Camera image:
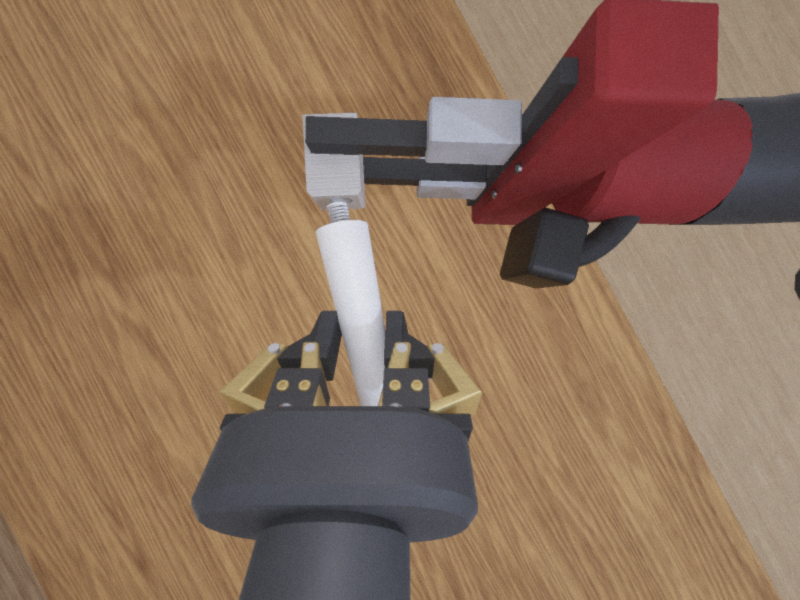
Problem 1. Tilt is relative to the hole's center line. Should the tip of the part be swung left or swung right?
It should be swung right.
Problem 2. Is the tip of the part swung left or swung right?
It's swung left.
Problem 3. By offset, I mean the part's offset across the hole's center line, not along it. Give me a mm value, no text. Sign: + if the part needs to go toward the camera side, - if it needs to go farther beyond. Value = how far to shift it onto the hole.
-4.4
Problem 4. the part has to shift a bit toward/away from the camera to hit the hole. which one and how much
away, 4.4 mm
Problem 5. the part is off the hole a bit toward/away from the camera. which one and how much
toward, 4.4 mm
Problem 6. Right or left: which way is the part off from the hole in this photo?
It's off to the left.
